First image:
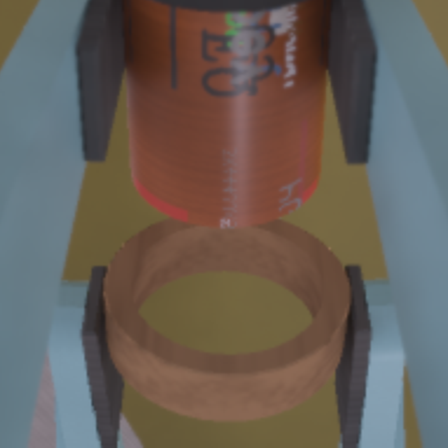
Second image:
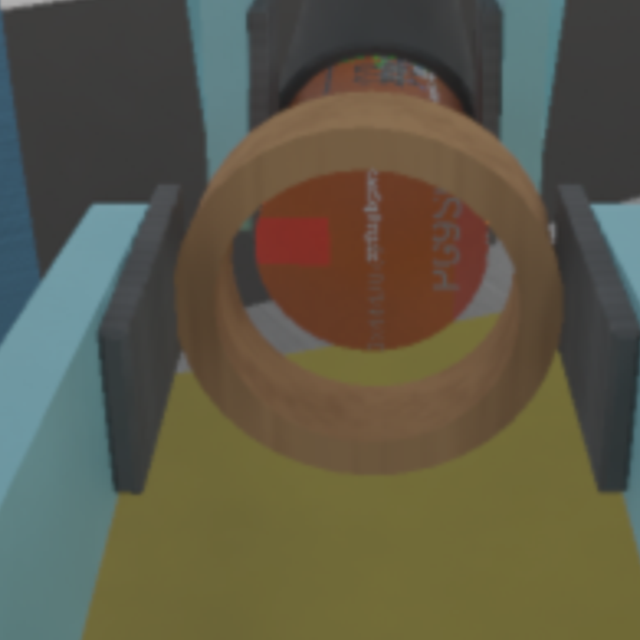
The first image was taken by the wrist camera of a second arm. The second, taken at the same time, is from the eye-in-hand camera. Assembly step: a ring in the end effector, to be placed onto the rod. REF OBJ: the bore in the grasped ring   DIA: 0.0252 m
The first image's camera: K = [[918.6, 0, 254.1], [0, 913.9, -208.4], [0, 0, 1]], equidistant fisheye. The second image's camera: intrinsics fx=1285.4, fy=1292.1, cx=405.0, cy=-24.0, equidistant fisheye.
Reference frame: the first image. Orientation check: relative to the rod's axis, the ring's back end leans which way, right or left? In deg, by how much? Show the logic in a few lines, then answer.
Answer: Leading end at (227, 284)
10 mm back along its center line: (225, 333)
If it were straight, that would be at (227, 333)
The difference has a component of 2.2 px left
At about 7.35 px/mm, that's 2.2 / 7.35 = 0.3 mm
Its back end leans asin(0.3 / 10) = 2° that way, so its leading end points right
Answer: Left, 2°

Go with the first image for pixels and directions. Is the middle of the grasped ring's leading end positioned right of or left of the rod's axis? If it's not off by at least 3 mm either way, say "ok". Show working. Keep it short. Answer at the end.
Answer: Leading end at (227, 284), rod at (225, 166)
Gap along the axis ≈ 15.9 mm
Pushed straight on, it lands at (228, 194)
Its miss has a component of 2.3 px right
Scale that way ≈ 8.11 px/mm
Offset = 2.3 / 8.11 = 0.3 mm
Answer: ok

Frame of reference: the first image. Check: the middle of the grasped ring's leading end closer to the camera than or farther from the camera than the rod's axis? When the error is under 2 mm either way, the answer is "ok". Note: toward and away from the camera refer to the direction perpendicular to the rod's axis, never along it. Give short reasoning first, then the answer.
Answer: The first image: leading end at (227, 284), rod at (225, 166)
The second image: leading end at (372, 263), rod at (372, 248)
Let g be the gap along the axis, d the offset away from the first image's camera, and s the offset to the right in the first image
s ≈ 0.3 mm
In the first image it looks 16.1 mm out along the axis: 0.79 g - 0.61 d = 16.1
In the second image it looks 1.4 mm out along the axis: 0.41 g + 0.91 d - 0.04 s = 1.4
Solving: g = 16.0 mm, d = -5.7 mm
Answer: Closer
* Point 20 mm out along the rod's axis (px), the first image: (225, 276)
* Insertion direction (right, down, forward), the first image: [0.02, -0.97, -0.25]
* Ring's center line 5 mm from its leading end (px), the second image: (369, 288)
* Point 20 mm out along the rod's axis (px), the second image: (368, 341)
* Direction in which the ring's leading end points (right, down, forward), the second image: [0.02, -0.21, 0.98]
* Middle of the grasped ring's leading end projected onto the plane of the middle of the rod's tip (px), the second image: (374, 197)
